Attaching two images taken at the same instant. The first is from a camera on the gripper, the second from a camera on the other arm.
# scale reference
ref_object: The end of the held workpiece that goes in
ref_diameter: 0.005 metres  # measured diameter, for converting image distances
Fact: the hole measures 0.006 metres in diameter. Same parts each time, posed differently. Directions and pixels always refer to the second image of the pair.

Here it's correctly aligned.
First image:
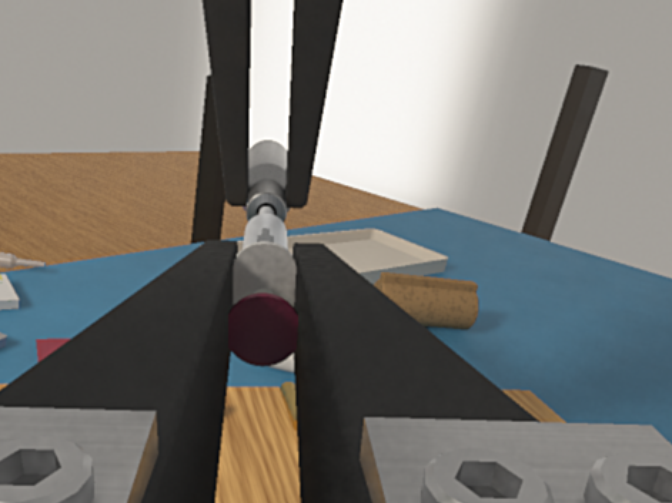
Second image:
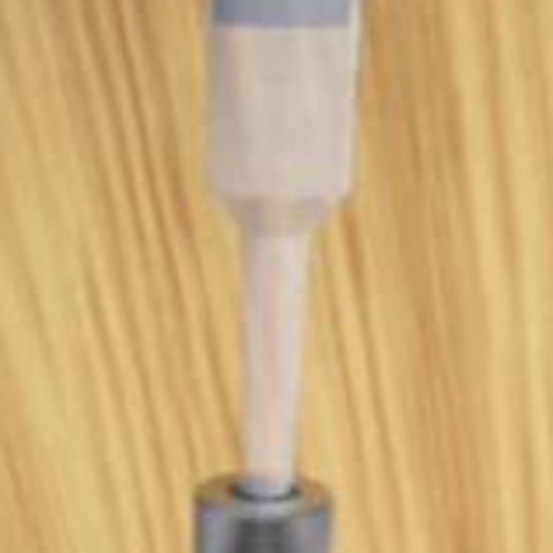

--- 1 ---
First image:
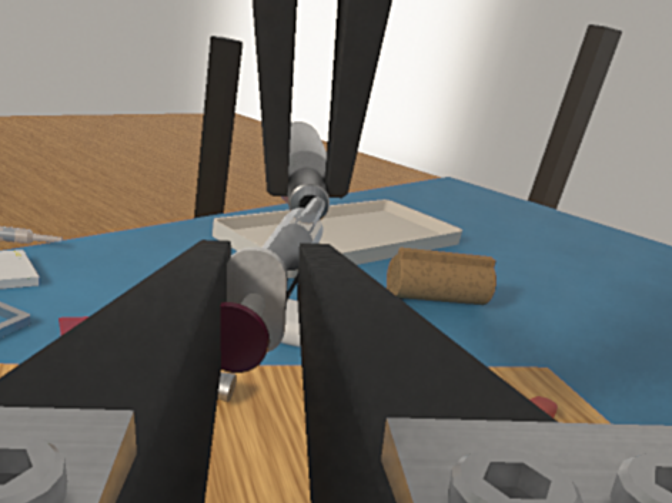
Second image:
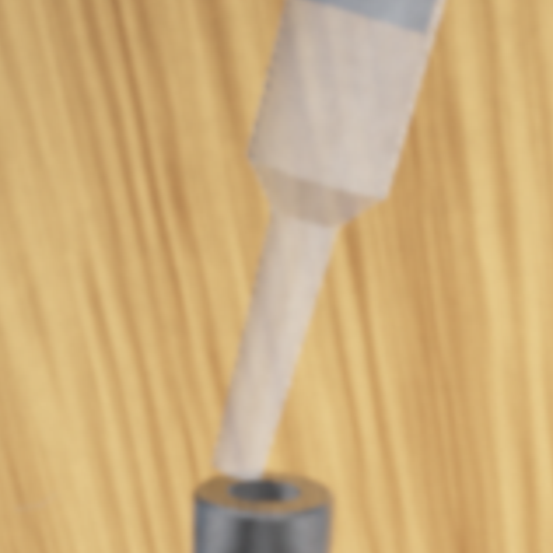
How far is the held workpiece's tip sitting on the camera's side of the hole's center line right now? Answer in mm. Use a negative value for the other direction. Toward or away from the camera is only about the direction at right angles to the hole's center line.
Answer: 1
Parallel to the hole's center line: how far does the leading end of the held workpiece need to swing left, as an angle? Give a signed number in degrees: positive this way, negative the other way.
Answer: -14
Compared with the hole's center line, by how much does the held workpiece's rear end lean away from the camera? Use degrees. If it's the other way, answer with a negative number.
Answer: 1
